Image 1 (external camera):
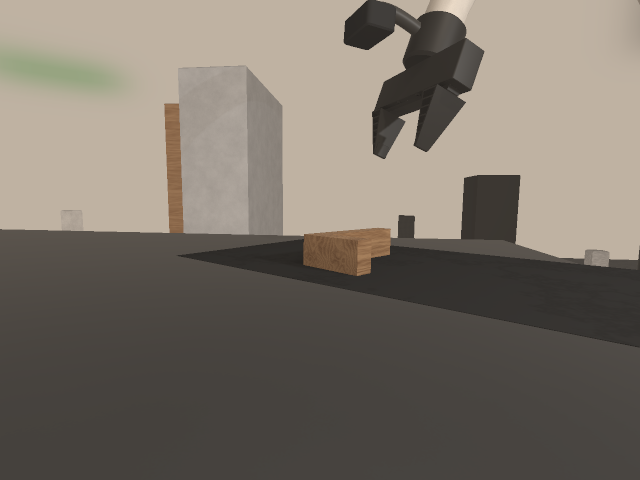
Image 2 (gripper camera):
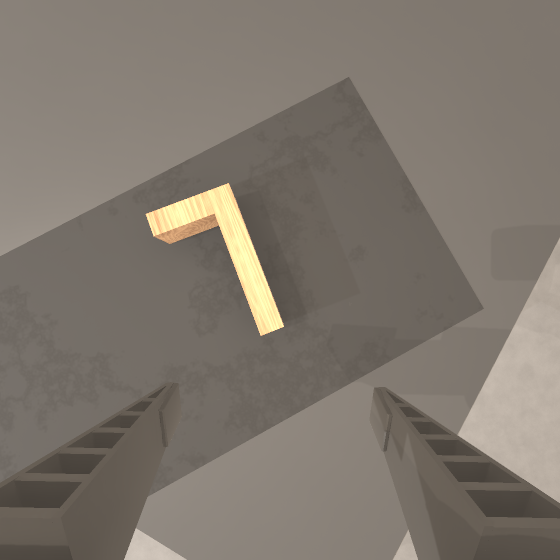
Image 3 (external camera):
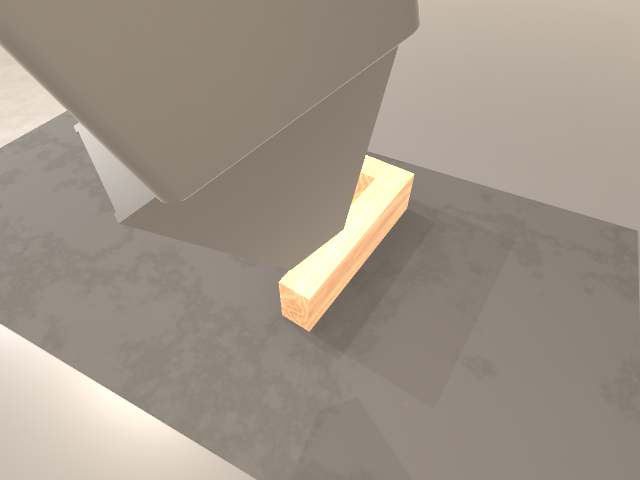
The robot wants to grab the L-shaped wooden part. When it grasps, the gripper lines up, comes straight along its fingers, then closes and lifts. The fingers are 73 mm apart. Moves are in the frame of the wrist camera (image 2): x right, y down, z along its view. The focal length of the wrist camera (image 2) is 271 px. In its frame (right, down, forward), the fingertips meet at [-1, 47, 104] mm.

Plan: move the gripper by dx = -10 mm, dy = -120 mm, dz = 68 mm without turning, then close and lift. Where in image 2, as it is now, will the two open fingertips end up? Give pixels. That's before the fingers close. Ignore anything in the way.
[204, 162] and [319, 164]

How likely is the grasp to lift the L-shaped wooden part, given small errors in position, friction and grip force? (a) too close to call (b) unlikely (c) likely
b

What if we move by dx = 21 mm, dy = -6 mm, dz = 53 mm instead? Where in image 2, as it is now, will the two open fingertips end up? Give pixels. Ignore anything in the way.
[250, 347] and [376, 350]

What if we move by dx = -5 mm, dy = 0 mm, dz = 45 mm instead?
[202, 363] and [335, 366]

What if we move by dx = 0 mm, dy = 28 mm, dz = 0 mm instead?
[180, 472] and [371, 476]

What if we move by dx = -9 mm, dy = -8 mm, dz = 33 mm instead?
[185, 355] and [330, 358]

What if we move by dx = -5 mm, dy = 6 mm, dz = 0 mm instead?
[167, 415] and [358, 419]

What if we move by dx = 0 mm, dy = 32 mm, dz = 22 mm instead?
[197, 449] and [355, 452]

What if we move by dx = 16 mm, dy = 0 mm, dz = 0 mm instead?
[222, 399] and [412, 403]

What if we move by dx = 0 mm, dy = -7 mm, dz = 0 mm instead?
[180, 381] and [371, 385]
